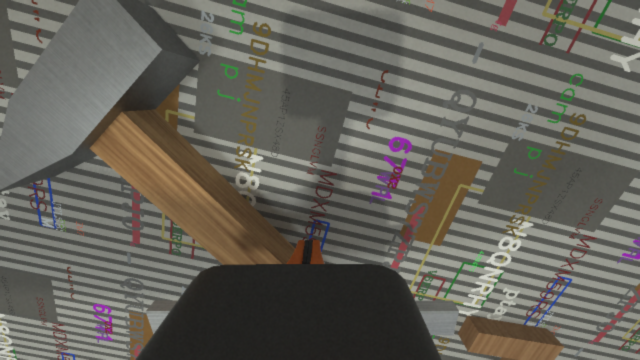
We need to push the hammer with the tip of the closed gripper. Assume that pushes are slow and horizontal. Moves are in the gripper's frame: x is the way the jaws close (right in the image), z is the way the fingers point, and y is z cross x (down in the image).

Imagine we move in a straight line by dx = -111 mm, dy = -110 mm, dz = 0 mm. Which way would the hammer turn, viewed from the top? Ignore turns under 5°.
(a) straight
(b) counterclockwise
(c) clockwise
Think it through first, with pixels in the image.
The push goes from (309, 243) to (62, 42).
In the image, it goes mostly left.
The center of mass is at (118, 119).
The push's line passes above the center of mass.
Pushing left, above the center of mass, turns it counterclockwise.
Answer: b

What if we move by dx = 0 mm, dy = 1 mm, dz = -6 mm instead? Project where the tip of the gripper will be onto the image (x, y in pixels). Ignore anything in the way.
(308, 252)

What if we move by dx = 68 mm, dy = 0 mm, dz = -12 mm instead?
(430, 255)
